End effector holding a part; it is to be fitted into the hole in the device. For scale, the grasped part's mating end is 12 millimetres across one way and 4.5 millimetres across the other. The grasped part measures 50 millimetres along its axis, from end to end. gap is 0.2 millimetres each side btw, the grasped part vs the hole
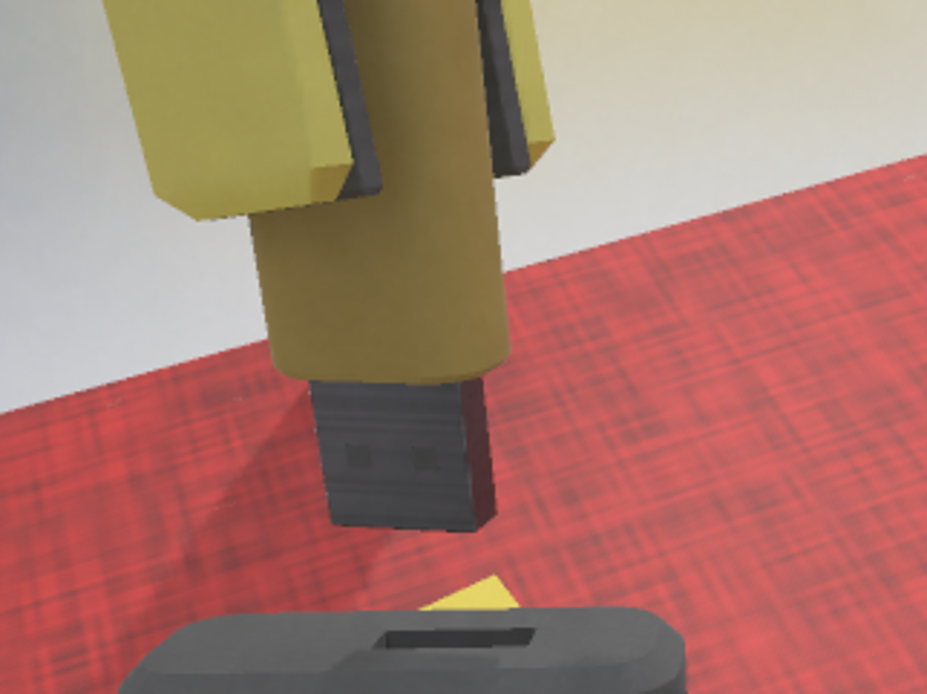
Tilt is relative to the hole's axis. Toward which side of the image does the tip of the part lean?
Right
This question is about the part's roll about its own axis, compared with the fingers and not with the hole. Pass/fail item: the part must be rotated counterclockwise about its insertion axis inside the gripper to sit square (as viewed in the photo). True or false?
False
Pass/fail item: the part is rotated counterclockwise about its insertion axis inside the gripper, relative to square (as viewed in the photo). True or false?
True
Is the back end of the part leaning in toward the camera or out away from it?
toward
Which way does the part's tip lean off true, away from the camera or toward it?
Away
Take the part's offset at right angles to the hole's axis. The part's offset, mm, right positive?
-2.2 mm
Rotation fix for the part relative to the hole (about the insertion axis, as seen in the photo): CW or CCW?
CCW
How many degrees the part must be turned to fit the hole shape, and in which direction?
13° counterclockwise
